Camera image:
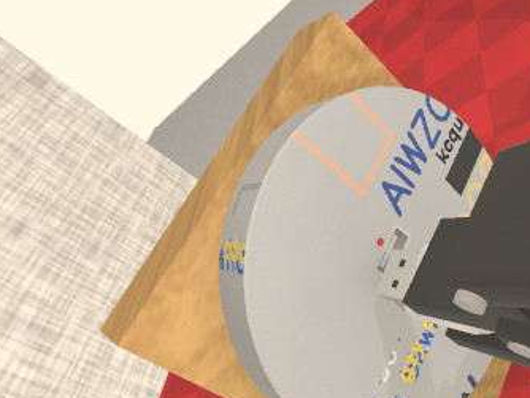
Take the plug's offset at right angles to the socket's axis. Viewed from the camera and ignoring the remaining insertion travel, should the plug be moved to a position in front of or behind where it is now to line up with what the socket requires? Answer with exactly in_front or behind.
behind
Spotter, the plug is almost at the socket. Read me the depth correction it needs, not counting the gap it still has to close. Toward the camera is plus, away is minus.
-3 mm
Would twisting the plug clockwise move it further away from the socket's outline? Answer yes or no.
No
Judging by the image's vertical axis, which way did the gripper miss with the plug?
Down
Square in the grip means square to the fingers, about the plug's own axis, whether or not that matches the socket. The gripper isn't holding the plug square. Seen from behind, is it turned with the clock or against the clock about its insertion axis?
It's turned against the clock.
